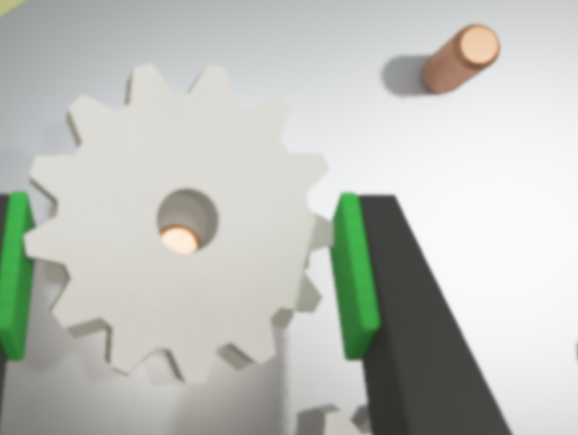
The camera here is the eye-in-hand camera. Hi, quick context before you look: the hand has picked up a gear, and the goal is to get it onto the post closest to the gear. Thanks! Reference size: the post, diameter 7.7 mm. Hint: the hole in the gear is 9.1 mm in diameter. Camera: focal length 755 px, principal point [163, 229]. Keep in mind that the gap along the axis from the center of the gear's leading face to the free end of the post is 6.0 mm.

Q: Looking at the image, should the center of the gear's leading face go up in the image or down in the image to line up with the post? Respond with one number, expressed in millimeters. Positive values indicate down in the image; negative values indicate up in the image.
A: 3
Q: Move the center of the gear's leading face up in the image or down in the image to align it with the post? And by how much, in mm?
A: down, 3 mm
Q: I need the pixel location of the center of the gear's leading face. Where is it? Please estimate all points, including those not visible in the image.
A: [177, 224]
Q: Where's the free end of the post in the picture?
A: [177, 247]
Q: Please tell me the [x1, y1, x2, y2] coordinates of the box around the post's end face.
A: [159, 229, 195, 265]
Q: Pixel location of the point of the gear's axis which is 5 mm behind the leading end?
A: [184, 221]
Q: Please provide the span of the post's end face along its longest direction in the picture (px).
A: 36 px
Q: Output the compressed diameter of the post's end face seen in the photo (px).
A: 36 px
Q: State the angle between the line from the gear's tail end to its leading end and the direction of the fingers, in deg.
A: 61 degrees
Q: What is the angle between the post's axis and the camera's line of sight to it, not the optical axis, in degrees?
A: 3 degrees
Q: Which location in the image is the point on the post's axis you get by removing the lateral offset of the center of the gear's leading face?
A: [178, 245]
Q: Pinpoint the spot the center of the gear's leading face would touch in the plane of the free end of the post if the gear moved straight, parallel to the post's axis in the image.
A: [176, 227]
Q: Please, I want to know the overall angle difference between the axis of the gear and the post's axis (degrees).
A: 11 degrees
